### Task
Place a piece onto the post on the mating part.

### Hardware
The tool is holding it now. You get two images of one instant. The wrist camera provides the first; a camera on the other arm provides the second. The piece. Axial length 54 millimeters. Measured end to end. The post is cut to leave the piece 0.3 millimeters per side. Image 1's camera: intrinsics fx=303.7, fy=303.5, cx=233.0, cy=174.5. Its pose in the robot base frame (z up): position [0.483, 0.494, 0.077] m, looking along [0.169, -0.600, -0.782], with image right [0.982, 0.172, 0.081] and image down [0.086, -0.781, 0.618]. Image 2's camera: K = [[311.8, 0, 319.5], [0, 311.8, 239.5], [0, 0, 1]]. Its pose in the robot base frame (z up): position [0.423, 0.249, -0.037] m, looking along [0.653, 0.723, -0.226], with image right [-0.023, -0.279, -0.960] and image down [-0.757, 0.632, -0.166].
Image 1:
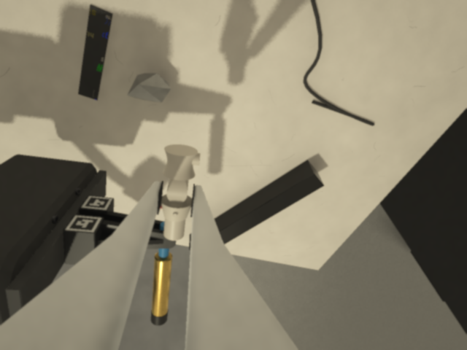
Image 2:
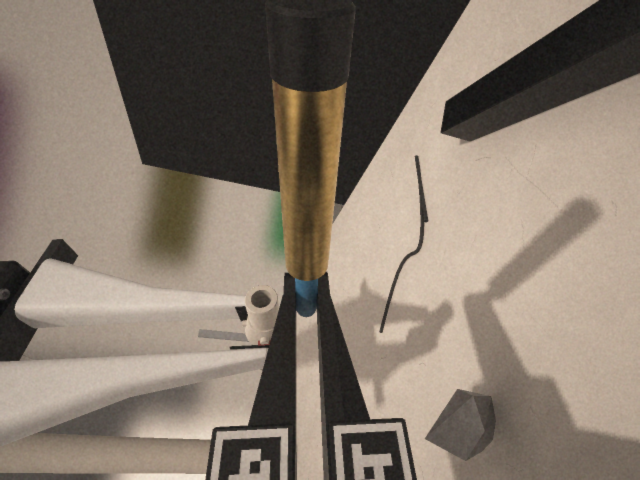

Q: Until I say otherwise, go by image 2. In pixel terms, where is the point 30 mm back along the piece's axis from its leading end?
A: (268, 333)

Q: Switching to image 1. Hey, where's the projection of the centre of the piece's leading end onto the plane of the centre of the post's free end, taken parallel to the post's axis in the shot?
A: (173, 238)

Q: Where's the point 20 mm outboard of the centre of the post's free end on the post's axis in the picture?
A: (167, 195)

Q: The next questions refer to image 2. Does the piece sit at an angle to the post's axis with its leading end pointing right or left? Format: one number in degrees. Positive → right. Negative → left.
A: 0

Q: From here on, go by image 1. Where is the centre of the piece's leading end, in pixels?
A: (173, 234)

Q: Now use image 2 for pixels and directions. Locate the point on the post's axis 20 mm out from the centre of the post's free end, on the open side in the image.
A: (305, 334)

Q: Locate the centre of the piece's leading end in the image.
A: (261, 298)

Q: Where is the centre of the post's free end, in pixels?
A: (306, 309)

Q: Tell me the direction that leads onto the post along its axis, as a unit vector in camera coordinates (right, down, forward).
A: [0.04, -0.65, -0.76]

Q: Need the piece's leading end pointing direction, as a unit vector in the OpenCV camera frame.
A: [0.04, -0.65, -0.76]

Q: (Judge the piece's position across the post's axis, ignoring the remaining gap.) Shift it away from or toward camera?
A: Toward

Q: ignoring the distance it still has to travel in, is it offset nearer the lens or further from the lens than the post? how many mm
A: further from the lens, 8.1 mm

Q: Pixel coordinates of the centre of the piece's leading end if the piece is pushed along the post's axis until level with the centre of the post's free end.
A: (260, 294)

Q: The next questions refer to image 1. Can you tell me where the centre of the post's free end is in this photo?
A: (165, 222)

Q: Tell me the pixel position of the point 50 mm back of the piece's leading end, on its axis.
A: (180, 157)

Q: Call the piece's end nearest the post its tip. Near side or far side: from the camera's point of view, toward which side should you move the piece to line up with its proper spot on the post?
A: Far side
